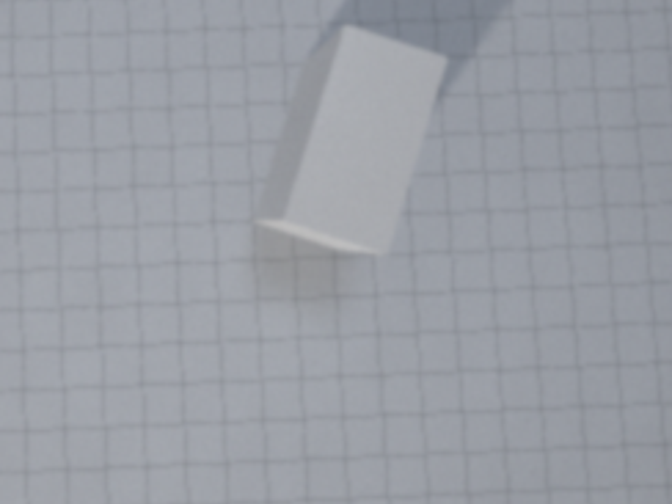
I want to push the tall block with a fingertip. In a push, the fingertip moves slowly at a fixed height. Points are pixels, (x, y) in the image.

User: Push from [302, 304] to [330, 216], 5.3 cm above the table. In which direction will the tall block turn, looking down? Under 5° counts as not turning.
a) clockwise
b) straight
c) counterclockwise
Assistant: b
